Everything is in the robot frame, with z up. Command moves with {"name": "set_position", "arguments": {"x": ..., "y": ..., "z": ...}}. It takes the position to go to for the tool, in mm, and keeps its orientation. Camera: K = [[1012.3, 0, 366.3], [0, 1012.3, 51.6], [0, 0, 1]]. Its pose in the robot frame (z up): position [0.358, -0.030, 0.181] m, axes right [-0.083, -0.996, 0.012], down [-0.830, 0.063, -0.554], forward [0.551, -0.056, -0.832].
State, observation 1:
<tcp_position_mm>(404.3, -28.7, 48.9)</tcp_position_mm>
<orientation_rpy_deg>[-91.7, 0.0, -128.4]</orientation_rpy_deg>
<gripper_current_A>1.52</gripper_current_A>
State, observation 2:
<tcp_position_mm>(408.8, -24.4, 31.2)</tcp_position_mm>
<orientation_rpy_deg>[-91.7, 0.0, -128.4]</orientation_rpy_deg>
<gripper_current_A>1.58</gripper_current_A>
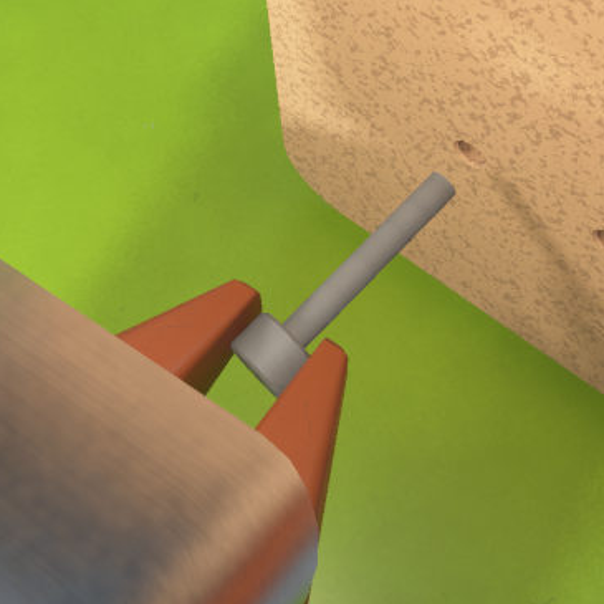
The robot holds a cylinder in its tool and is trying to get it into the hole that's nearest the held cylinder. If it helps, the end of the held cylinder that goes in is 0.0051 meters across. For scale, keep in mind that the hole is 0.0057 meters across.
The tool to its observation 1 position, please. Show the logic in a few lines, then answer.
Now at (408.8, -24.4, 31.2)
Move by (-4.5, -4.3, 17.7)
x: 408.8 - 4.5 = 404.3
y: -24.4 - 4.3 = -28.7
z: 31.2 + 17.7 = 48.9
Final answer: {"name": "set_position", "arguments": {"x": 404.3, "y": -28.7, "z": 48.9}}
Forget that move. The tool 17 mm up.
{"name": "set_position", "arguments": {"x": 408.8, "y": -24.4, "z": 48.2}}
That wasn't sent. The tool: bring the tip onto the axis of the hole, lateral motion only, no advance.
{"name": "set_position", "arguments": {"x": 408.8, "y": -24.4, "z": 28.7}}
